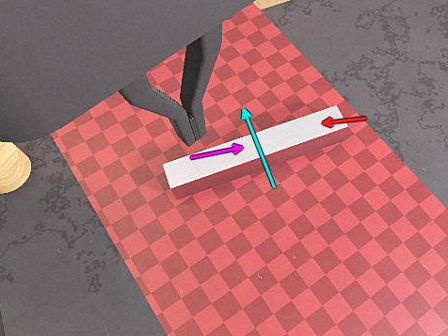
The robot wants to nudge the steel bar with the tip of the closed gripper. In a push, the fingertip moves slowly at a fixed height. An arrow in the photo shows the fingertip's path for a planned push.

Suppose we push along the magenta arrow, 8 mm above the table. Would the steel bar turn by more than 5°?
No
